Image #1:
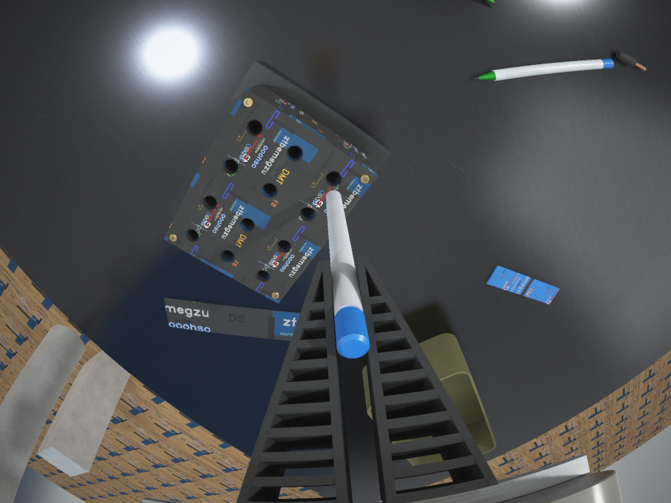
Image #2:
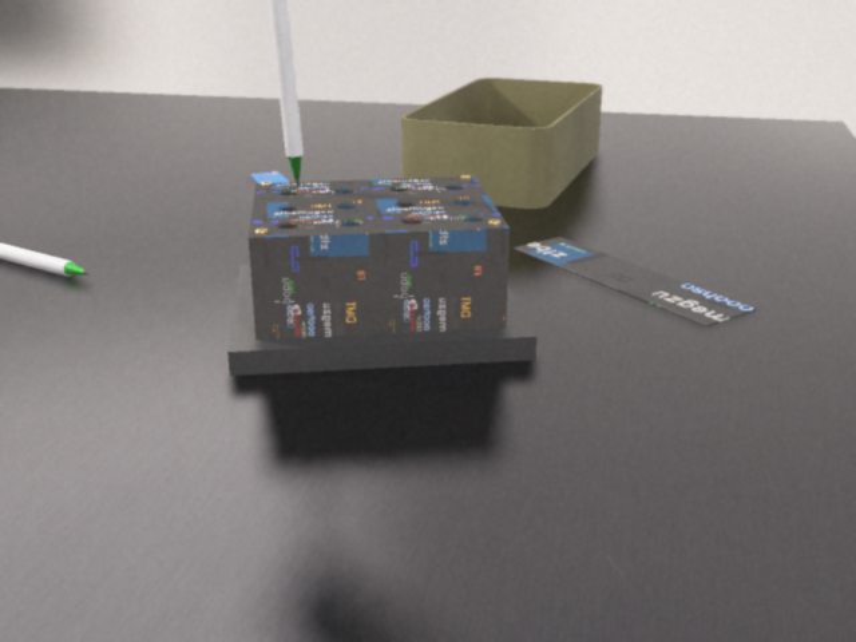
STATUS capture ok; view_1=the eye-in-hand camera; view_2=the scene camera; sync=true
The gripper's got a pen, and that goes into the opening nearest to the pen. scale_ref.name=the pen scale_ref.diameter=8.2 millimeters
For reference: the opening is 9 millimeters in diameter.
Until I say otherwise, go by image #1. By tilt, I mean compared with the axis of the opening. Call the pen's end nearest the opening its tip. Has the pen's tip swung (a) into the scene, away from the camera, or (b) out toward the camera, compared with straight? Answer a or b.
a
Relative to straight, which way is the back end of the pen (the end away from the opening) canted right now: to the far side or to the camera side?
Camera side
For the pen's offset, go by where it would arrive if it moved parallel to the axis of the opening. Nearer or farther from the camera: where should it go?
nearer
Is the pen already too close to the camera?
No
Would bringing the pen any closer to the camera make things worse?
No
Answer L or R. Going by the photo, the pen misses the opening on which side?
L
